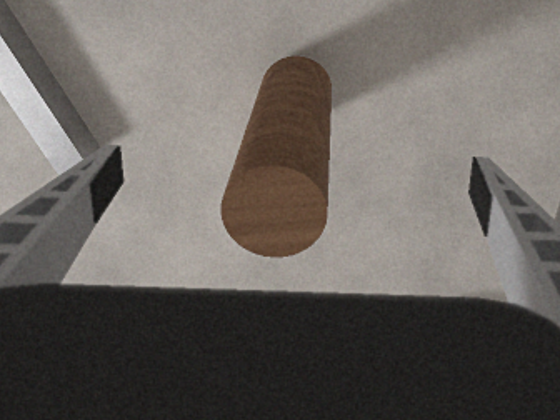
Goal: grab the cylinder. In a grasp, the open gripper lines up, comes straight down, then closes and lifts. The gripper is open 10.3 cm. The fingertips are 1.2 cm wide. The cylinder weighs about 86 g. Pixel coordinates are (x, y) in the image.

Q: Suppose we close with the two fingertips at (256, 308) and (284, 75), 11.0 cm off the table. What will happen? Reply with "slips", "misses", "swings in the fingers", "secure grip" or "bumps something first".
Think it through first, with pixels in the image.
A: Way in: clear.
The fingers overlap it by 0.9 cm from their tips.
Width at the pads: 3.8 cm
Once gripped, the pads press on it head-on.
Weight: about 86 g
Center of mass: (287, 138), 0.3 cm horizontally from the middle of where it's gripped
The pads can hold that.
Answer: secure grip
